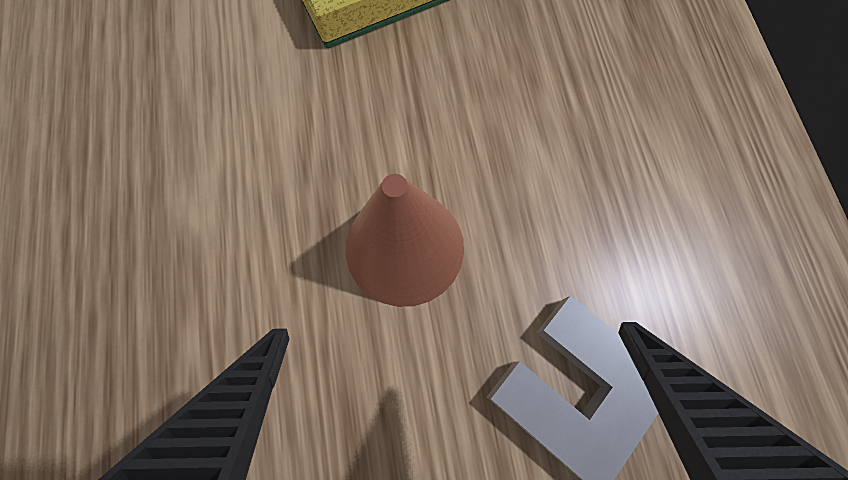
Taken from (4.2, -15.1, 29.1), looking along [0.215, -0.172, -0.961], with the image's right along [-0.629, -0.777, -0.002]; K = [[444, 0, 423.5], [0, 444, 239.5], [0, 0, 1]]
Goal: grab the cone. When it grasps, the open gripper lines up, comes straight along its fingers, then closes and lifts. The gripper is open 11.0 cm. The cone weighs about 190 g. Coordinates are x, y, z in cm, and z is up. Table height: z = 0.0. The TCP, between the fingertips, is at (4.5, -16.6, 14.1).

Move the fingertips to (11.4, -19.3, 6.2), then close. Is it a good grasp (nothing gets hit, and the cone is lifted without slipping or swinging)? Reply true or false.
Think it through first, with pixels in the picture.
Open fingertips: (300, 211) and (501, 207)
Their height above the table: 6.2 cm
Way in: clear.
The fingers overlap it by 2.7 cm from their tips.
Width at the pads: 4.0 cm
Once gripped, the pads press on it about 25° from head-on.
Weight: about 190 g
Center of mass: (402, 234)
The pads can hold that.
Answer: true
